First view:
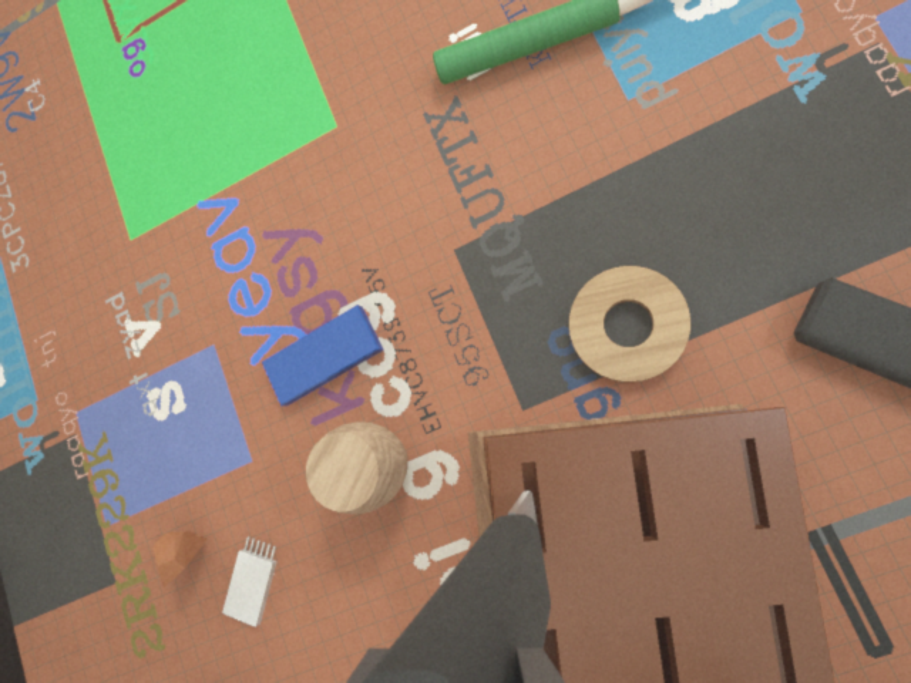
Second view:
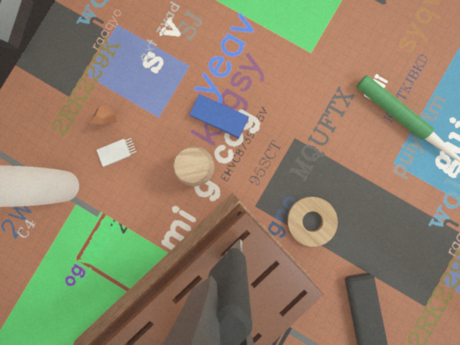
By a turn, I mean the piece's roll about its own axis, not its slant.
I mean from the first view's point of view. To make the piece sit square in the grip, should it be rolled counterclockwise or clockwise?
clockwise
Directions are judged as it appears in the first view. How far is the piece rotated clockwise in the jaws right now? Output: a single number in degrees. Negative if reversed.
-9.2
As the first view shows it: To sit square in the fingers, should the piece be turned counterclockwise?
no
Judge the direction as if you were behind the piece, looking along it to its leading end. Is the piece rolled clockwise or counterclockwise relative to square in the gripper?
counterclockwise
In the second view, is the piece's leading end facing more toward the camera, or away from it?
away
